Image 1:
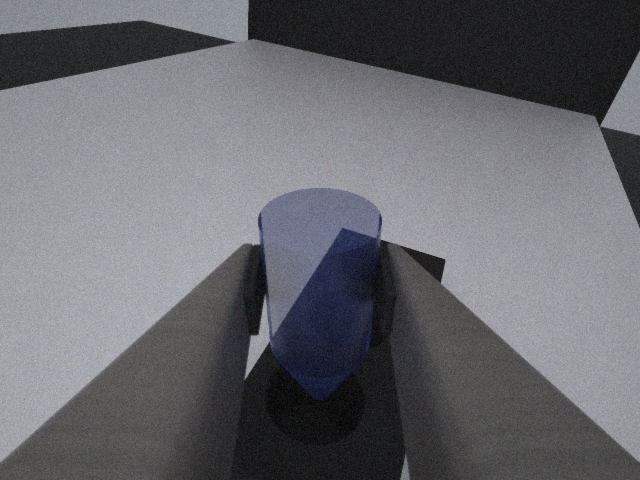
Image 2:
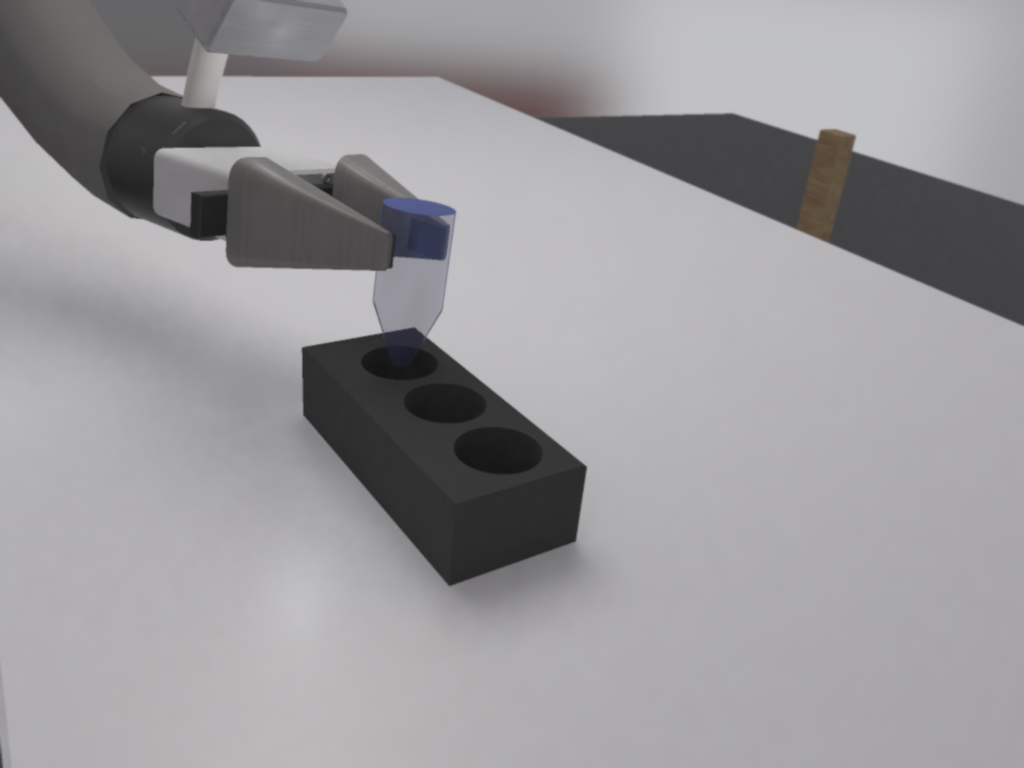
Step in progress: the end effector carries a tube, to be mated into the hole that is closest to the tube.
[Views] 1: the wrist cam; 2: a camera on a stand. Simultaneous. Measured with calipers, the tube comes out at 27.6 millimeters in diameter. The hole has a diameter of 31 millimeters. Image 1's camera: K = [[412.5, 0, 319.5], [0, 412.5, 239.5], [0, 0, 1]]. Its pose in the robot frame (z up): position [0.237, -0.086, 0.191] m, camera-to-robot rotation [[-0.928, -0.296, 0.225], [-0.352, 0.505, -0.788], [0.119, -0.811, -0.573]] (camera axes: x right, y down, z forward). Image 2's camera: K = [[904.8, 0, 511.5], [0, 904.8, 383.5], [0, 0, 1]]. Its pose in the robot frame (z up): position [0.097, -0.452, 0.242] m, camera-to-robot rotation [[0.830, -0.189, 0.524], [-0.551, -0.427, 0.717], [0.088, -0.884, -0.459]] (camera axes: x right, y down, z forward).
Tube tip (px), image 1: (320, 390)
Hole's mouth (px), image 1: (315, 395)
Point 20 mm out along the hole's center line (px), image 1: (323, 353)
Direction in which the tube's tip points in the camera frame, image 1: [0.00, 0.82, 0.58]
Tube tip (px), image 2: (400, 363)
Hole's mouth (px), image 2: (399, 362)
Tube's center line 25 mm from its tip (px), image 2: (407, 304)
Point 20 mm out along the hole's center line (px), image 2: (401, 316)
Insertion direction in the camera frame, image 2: [-0.09, 0.88, 0.46]
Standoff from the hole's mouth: 0.0006 m
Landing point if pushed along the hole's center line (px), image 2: (400, 364)
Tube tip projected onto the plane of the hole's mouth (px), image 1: (319, 391)

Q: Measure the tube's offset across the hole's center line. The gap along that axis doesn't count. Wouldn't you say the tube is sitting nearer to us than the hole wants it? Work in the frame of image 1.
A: No

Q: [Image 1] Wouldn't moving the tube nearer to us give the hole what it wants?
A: Yes

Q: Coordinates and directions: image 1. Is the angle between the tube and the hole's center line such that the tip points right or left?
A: Right

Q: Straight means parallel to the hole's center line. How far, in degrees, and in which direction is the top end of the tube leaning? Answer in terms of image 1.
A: 7° to the left
